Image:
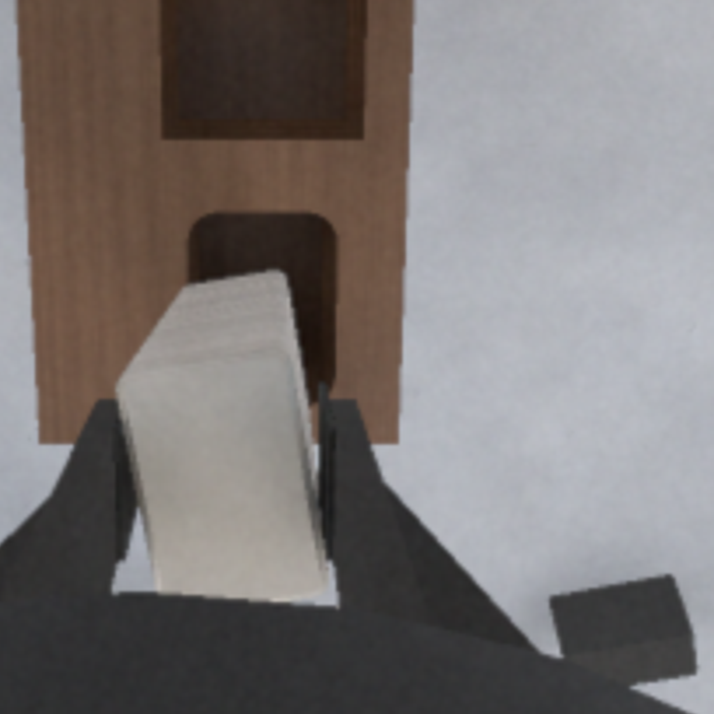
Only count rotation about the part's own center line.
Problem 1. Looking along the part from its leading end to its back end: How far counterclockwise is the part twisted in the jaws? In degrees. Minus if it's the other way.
-10.0
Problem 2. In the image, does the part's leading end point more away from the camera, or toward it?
Away
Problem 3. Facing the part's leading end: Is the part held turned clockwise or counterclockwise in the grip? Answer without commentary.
Clockwise
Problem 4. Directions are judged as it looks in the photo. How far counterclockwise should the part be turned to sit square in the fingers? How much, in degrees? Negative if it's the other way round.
-10.0
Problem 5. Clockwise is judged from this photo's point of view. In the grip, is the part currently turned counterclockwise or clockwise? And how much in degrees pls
10.0 degrees counterclockwise
